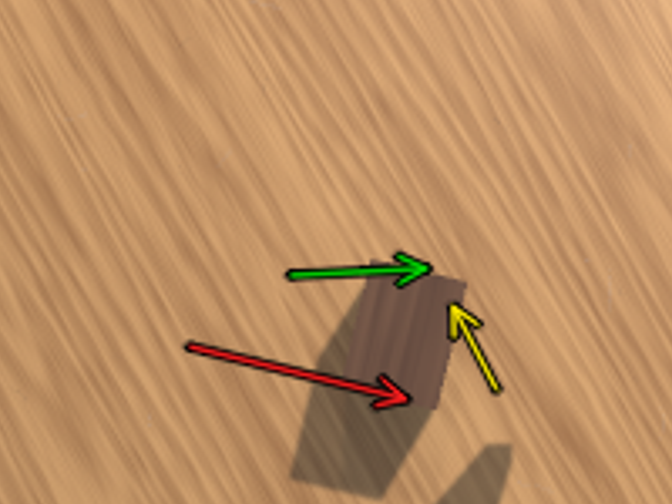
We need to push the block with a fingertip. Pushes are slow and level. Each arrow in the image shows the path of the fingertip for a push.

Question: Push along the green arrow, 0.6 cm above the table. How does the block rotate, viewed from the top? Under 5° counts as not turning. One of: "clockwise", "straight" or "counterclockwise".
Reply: clockwise
